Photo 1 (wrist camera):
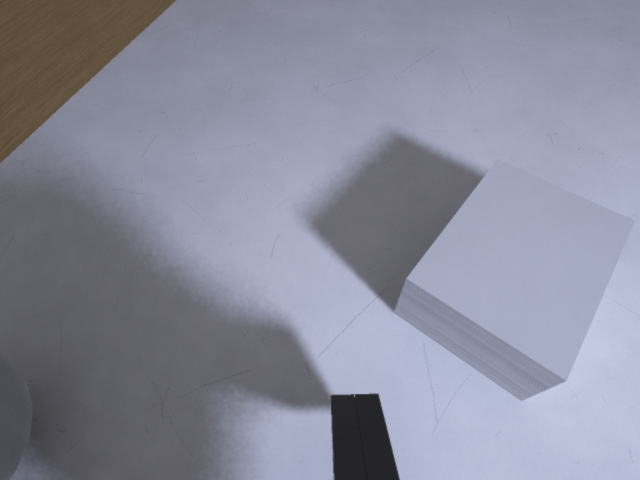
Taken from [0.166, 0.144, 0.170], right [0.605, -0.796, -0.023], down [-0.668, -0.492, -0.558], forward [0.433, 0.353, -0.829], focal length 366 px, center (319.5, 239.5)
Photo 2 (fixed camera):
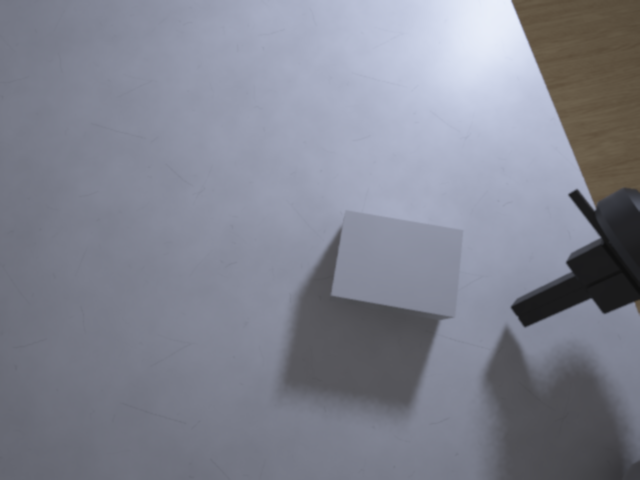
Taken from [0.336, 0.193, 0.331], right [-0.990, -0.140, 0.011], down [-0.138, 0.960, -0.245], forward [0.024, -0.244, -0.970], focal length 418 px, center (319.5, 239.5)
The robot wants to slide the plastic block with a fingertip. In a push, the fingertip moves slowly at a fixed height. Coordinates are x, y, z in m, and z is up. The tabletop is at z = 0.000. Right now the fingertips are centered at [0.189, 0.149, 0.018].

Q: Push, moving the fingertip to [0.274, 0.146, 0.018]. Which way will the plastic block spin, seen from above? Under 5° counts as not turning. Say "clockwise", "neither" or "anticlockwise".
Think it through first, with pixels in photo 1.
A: The push goes from [354, 418] to [460, 264].
In photo 1, it goes mostly up.
The center of mass is at [508, 269].
The push's line passes left of the center of mass.
Pushing up, left of the center of mass, turns it clockwise.
Answer: clockwise
